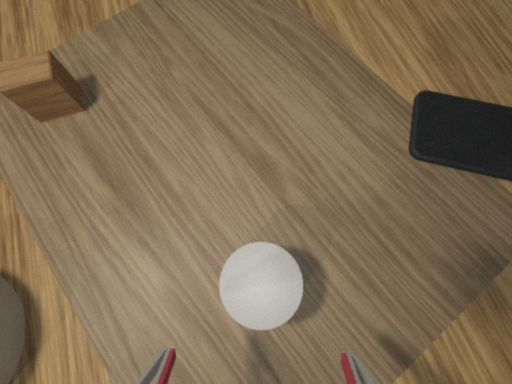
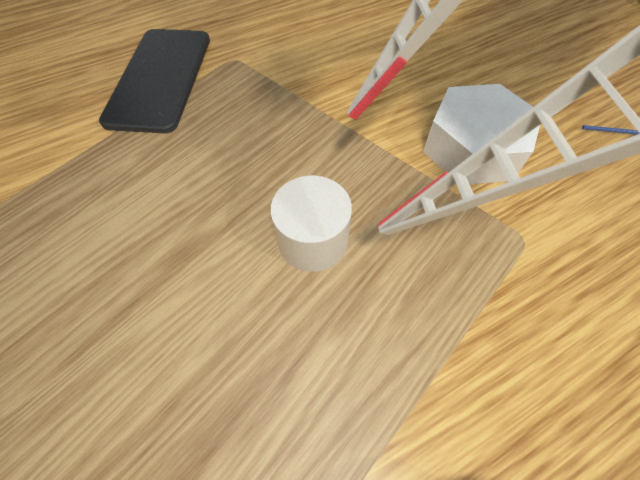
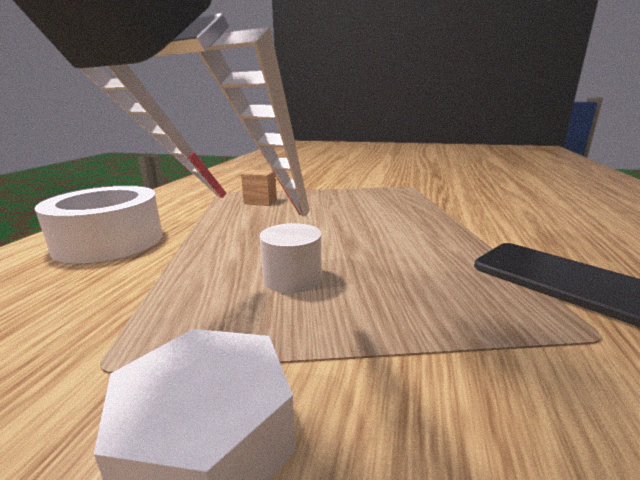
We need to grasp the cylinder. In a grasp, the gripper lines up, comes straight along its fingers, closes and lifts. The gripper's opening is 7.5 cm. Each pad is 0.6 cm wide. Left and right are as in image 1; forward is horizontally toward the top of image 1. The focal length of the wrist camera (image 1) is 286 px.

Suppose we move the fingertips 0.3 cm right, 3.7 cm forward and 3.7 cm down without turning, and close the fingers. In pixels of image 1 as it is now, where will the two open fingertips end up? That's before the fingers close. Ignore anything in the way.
(203, 272) and (324, 275)

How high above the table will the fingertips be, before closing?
3.7 cm

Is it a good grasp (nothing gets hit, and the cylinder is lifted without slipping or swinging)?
Yes

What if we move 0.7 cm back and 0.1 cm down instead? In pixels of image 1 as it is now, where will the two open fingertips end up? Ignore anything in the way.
(175, 369) and (341, 374)

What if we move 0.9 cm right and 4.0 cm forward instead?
(201, 262) and (352, 265)

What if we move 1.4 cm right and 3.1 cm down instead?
(216, 340) and (350, 343)
